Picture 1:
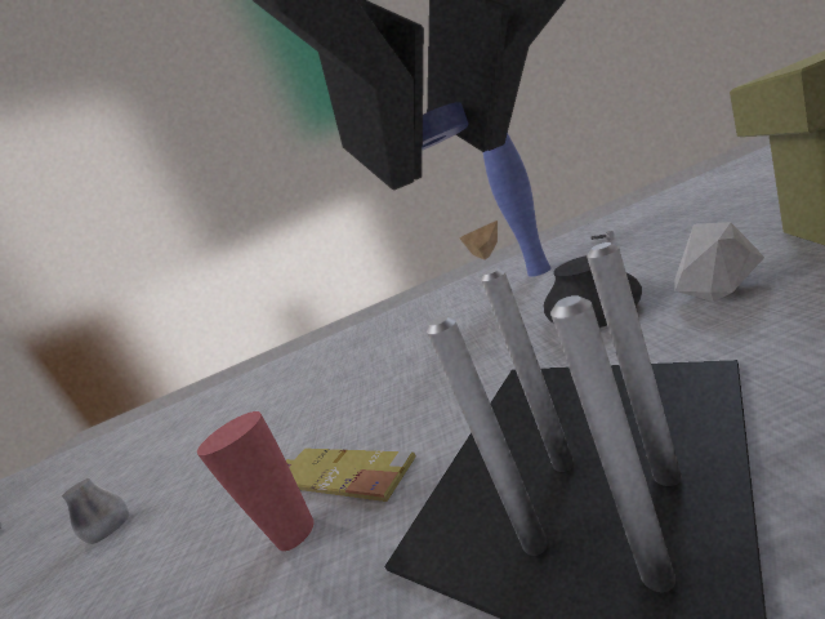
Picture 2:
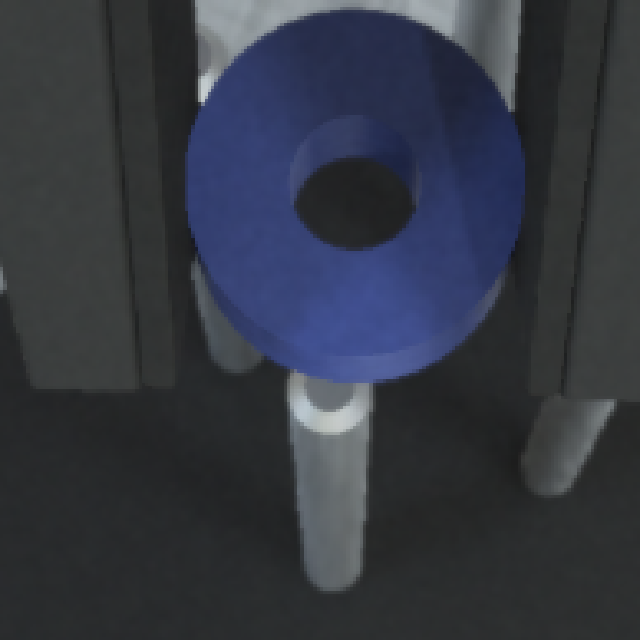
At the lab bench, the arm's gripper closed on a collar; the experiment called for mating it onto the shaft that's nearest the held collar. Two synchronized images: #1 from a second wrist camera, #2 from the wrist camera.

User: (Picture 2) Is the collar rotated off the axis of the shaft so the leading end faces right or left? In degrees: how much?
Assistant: 0 degrees

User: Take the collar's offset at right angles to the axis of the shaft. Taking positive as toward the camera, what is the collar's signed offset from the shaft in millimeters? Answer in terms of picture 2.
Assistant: +1.5 mm

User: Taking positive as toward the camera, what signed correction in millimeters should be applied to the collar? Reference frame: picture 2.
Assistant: -1.5 mm

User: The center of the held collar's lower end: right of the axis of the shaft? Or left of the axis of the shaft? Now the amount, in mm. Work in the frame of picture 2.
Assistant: Right, 1.5 mm

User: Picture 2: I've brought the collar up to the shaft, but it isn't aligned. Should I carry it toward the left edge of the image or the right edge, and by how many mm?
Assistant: The left edge, 1.5 mm
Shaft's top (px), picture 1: (491, 271)
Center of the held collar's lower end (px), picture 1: (432, 142)
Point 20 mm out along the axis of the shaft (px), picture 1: (461, 192)
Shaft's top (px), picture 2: (329, 386)
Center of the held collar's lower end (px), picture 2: (354, 220)
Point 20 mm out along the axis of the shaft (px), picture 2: (327, 282)
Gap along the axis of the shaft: 32.6 mm
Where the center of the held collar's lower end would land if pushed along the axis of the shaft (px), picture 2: (350, 406)
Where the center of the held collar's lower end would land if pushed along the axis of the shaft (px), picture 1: (483, 274)
